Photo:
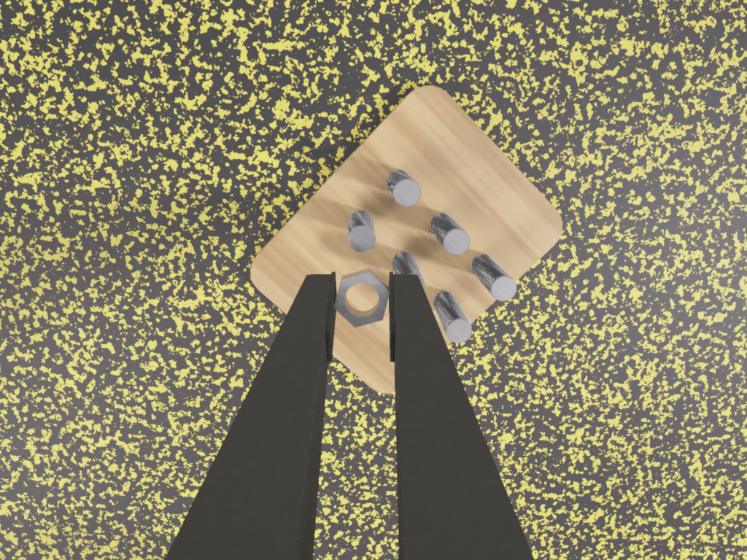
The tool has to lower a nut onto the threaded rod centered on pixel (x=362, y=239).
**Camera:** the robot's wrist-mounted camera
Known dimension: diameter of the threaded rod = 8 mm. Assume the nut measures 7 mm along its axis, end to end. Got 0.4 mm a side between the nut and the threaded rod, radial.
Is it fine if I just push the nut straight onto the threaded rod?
No. Tilt the nut's back end 3° right and 6° down in the image, pivoting on its leading end. Move the nut 12 mm up in the image. Then push it straight on.

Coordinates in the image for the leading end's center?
(362, 294)

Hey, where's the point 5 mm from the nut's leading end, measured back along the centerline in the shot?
(362, 298)

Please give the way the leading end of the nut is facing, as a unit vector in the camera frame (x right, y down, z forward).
[0.00, -0.18, 0.98]

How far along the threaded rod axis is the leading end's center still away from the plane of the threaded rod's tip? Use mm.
Unclear when looking along the axis: roughly 6 to 24 mm. A look from the side would settle it.

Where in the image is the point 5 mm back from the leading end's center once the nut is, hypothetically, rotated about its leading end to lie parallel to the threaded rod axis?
(363, 300)

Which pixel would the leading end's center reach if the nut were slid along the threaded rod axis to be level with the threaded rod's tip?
(361, 279)
